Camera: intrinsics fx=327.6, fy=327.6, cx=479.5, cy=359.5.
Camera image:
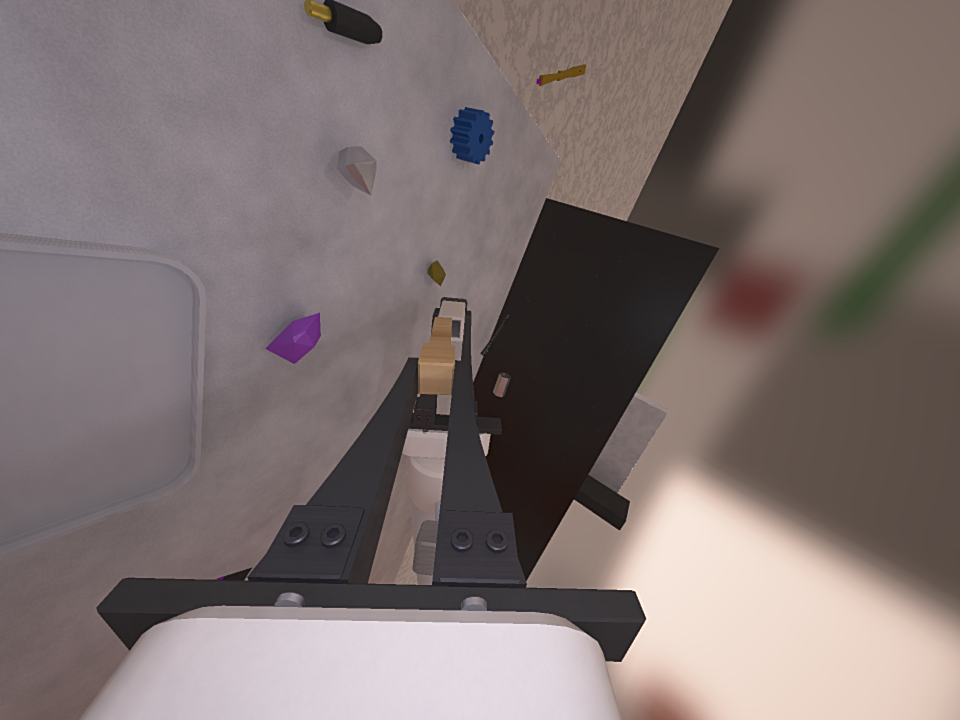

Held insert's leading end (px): (443, 325)
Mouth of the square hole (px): (450, 328)
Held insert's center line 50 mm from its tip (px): (439, 350)
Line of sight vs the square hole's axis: 22°
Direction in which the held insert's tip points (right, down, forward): [-0.06, -0.39, 0.92]
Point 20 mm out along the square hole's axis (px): (448, 339)
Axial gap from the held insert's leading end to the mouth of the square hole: 0.8 mm
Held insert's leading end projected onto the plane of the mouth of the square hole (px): (443, 324)
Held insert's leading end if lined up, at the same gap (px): (450, 329)
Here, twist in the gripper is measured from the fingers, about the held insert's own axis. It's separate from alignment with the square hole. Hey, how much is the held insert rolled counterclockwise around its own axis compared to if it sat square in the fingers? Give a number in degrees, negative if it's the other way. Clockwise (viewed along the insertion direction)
0
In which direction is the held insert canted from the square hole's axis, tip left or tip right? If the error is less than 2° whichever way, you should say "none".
none
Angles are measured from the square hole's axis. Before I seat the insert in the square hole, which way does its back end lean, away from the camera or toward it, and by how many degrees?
Toward the camera, by 5 degrees.
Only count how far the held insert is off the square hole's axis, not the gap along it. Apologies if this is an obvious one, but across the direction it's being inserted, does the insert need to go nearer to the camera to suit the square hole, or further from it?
further
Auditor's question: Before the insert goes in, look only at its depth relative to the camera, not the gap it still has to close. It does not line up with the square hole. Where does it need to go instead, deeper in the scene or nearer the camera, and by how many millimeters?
Deeper in the scene, 1.8 mm
